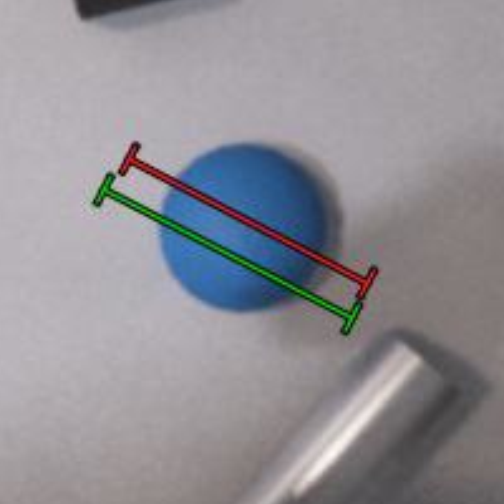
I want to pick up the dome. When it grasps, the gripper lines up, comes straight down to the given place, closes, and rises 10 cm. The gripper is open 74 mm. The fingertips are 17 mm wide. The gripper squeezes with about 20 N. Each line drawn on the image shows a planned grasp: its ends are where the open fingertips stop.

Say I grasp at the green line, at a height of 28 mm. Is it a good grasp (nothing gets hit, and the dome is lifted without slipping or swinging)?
No.
